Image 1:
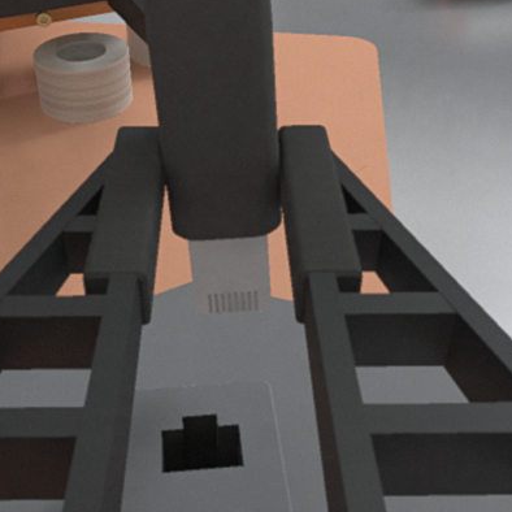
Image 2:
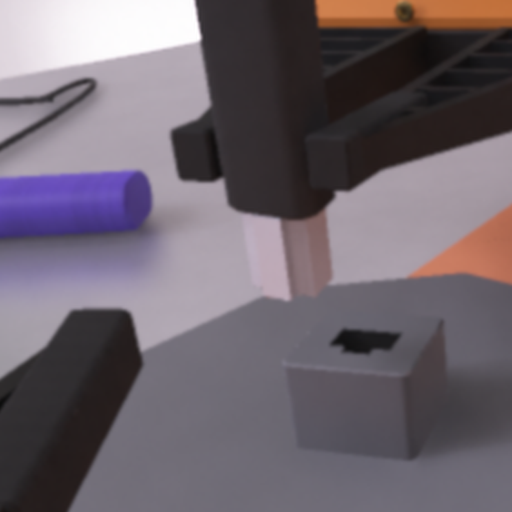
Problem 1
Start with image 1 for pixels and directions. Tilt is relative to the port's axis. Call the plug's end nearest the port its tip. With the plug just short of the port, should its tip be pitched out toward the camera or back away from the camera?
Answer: Back away from the camera
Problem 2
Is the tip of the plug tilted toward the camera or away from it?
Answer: toward
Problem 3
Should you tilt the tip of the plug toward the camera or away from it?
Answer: away
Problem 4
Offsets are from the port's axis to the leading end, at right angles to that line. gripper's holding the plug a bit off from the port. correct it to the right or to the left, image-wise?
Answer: to the left
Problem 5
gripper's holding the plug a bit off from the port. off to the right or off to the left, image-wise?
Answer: to the right
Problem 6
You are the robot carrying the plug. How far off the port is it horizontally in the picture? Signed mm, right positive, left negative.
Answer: +5.3 mm
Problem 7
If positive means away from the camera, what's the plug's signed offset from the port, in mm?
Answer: +14.1 mm
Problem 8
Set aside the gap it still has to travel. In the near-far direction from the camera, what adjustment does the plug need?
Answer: Move it nearer the camera.
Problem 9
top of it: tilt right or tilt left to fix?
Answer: right
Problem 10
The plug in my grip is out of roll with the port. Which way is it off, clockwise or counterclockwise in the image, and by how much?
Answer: Clockwise, by 4.6°.
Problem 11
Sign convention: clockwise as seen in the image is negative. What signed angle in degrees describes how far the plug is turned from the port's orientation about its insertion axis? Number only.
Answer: -4.6
